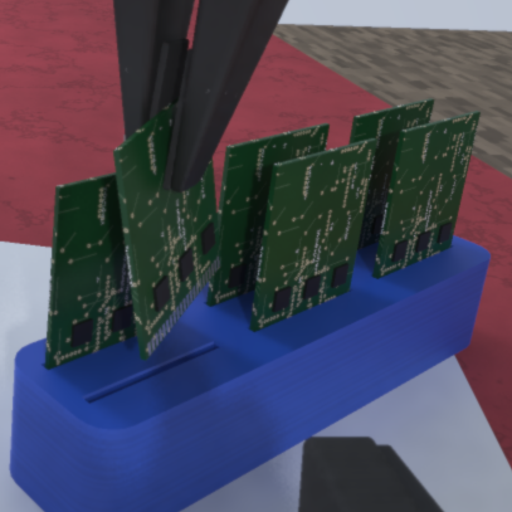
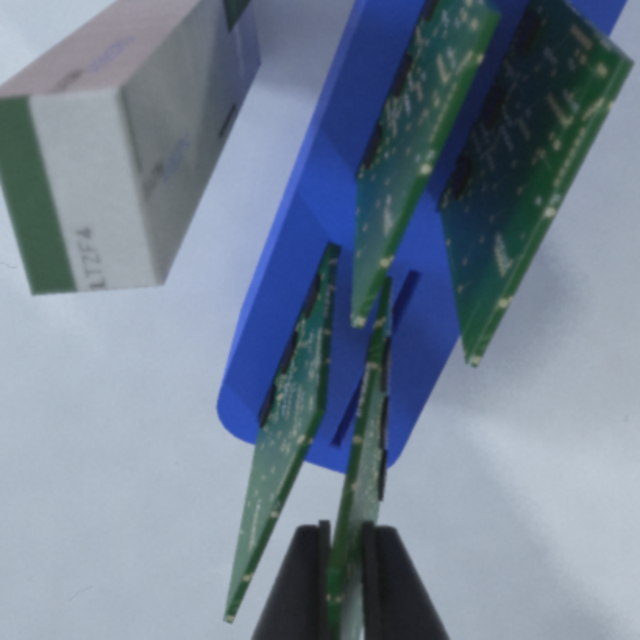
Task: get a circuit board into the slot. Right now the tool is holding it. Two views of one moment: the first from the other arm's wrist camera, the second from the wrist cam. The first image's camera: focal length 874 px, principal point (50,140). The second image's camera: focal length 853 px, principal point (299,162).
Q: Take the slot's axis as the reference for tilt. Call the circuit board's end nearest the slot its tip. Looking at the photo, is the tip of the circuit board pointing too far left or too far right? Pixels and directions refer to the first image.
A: It's pointing too far right.

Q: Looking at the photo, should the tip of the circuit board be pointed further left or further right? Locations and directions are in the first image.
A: It should be pointed further left.

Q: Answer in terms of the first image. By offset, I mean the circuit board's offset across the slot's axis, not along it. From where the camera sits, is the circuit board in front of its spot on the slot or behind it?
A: behind

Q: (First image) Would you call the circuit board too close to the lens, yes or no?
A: No

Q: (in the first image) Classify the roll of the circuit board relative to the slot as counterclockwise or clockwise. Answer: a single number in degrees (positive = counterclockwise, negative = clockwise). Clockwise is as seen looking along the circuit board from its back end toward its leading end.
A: 19

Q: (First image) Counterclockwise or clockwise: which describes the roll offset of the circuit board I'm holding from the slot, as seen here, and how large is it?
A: Counterclockwise, 19°.

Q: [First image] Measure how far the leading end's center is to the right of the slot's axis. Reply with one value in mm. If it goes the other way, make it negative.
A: 5

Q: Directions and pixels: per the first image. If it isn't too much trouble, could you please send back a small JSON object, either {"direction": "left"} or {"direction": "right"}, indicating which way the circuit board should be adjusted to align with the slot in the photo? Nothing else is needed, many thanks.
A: {"direction": "left"}

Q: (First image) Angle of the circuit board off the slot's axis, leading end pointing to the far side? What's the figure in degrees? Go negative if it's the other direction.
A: 6
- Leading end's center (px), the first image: (184,309)
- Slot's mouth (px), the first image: (156,370)
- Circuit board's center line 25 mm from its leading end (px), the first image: (175,225)
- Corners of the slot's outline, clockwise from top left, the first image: (84,397), (214,342), (220,345), (89,401)
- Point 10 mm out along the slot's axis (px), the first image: (159,336)
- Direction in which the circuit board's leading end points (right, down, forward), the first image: [0.15, 0.91, 0.38]
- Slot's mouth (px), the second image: (373,363)
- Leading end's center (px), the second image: (385,371)
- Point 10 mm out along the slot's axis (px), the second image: (373,393)
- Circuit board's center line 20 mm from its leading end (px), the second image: (371,456)
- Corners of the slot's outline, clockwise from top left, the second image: (409,270), (419,273), (339,447), (330,444)
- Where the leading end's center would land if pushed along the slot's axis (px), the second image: (384,327)
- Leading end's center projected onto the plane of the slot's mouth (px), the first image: (178,357)
